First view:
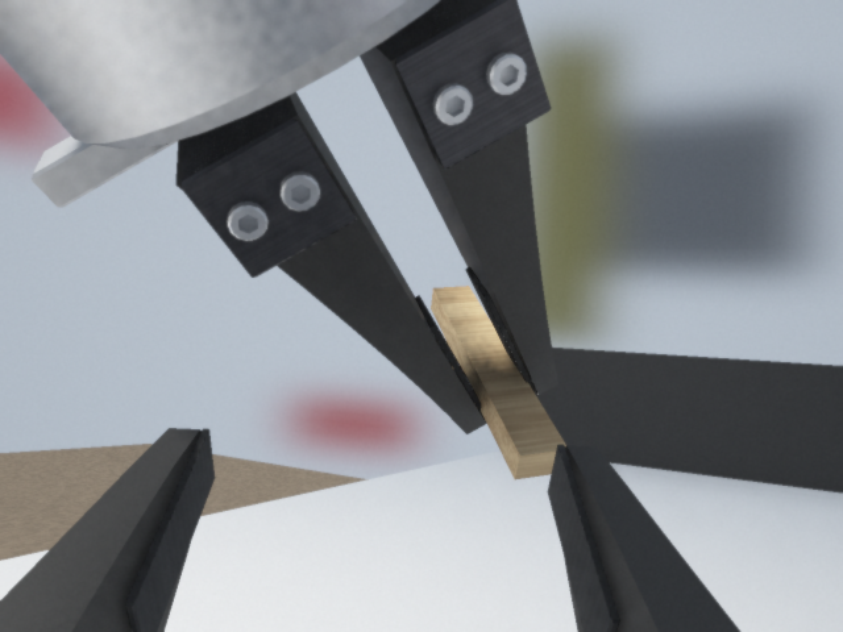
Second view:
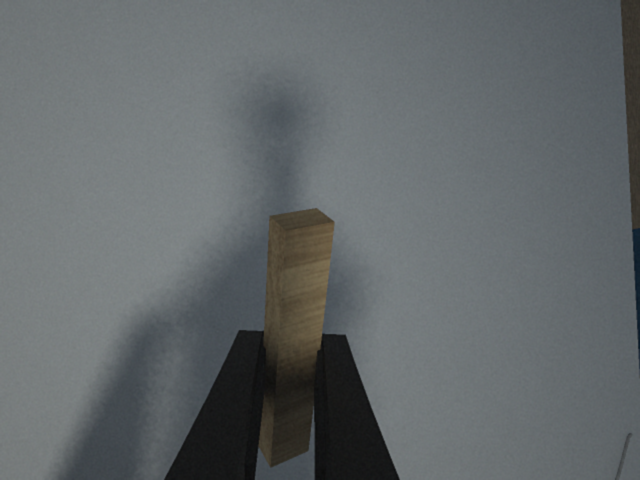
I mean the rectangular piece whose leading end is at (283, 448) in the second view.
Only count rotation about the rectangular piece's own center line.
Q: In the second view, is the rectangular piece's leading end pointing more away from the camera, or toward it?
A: Away

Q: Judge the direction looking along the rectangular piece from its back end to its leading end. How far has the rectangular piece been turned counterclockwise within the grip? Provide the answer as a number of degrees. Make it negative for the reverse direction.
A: 30

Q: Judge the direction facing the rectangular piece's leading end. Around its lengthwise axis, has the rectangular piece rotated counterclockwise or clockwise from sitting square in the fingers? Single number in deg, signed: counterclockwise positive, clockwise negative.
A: -30

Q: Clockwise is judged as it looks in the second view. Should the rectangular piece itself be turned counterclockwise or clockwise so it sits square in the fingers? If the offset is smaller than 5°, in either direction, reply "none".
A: Clockwise

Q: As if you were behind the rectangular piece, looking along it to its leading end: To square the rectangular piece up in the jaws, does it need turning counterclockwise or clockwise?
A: Clockwise
